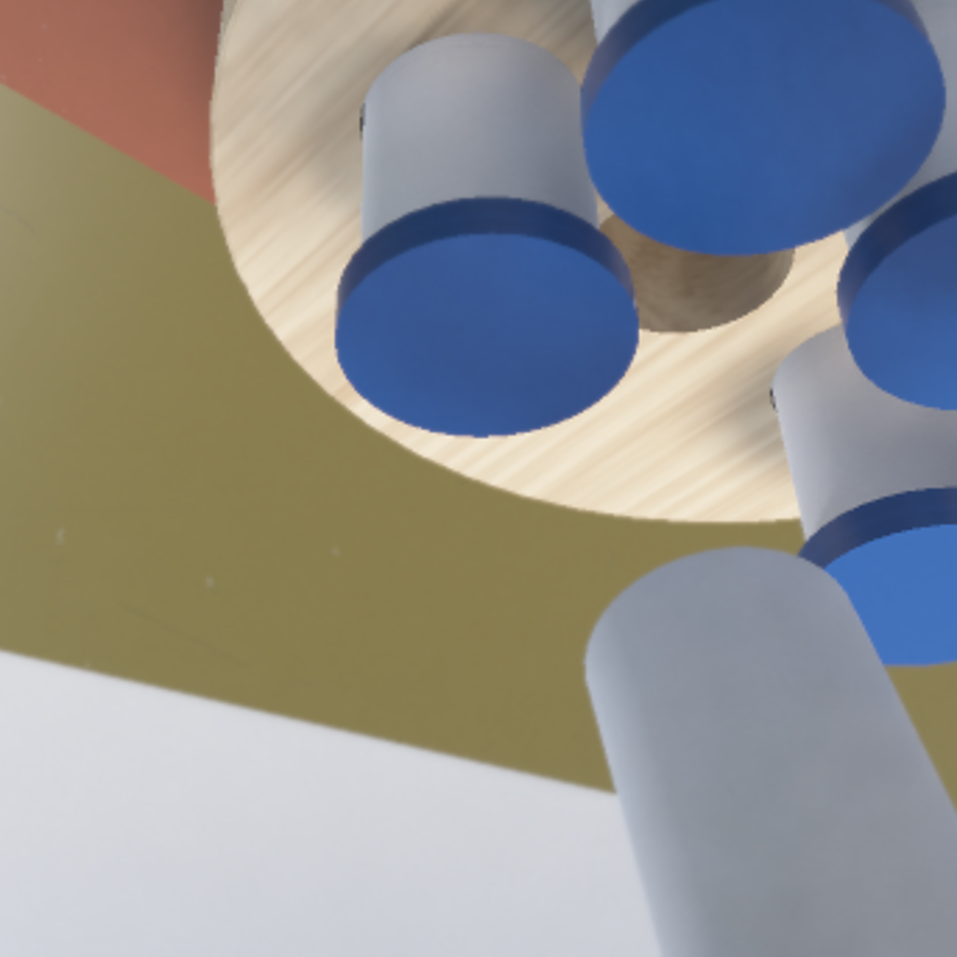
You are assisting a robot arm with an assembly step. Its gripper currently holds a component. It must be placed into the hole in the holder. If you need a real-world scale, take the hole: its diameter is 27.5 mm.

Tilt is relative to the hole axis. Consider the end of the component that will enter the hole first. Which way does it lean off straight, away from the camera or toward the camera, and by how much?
Away from the camera, 14.0°
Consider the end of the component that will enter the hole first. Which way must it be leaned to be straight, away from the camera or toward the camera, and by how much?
Toward the camera, 14.0°
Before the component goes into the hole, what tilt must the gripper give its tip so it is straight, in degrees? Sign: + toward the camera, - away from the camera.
+14.0°
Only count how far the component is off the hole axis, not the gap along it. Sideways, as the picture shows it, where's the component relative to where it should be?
Too far left
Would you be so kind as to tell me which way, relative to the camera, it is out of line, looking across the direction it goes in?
Toward the camera
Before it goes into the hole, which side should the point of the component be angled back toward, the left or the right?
It should be angled back toward the right.
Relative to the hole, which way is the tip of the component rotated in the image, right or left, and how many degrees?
Left, 8.4 degrees
